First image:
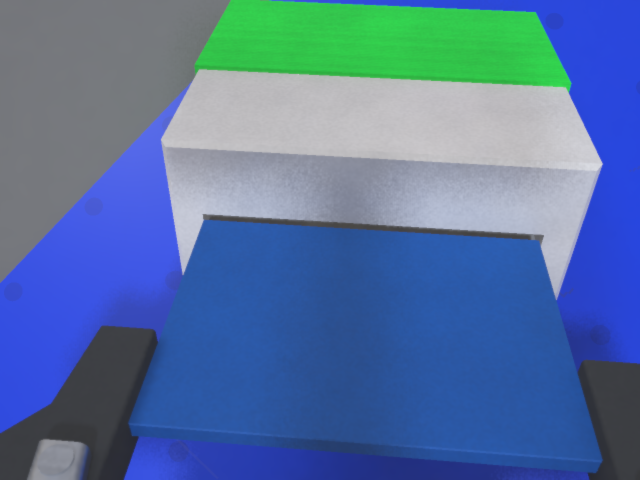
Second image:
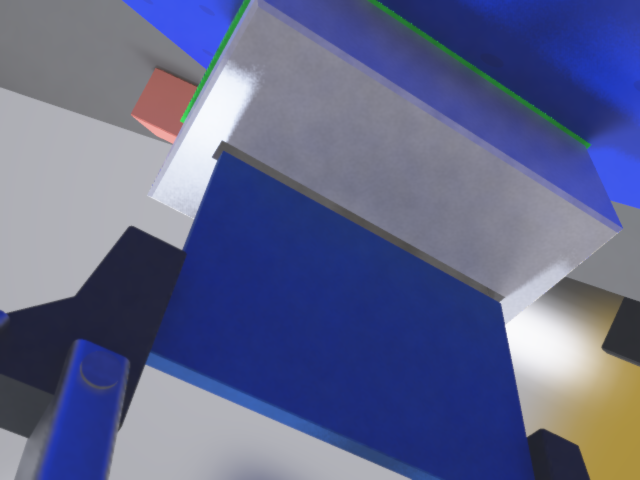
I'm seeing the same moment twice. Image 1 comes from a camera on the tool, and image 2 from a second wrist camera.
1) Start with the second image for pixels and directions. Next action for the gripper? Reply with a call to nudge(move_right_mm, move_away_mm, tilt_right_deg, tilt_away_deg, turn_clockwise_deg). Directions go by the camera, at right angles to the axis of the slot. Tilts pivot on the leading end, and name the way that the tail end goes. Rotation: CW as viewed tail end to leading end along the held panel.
nudge(-0.1, -0.4, 0, 0, 0)
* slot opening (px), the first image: [370, 233]
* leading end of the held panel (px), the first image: [368, 235]
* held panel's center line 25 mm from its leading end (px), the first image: [365, 322]
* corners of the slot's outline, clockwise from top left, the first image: [202, 214], [544, 234], [539, 252], [204, 231]
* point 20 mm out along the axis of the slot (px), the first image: [367, 299]
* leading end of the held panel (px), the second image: [367, 236]
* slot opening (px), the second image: [367, 231]
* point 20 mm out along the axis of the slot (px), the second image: [364, 298]
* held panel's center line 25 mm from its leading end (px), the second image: [364, 323]
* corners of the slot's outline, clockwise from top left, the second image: [221, 139], [505, 297], [490, 309], [211, 157]
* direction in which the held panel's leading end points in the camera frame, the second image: [0.08, -0.62, 0.78]
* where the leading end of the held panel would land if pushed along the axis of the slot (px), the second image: [368, 233]
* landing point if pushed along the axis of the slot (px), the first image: [368, 232]
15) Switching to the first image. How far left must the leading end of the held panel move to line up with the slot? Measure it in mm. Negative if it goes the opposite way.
-0.3
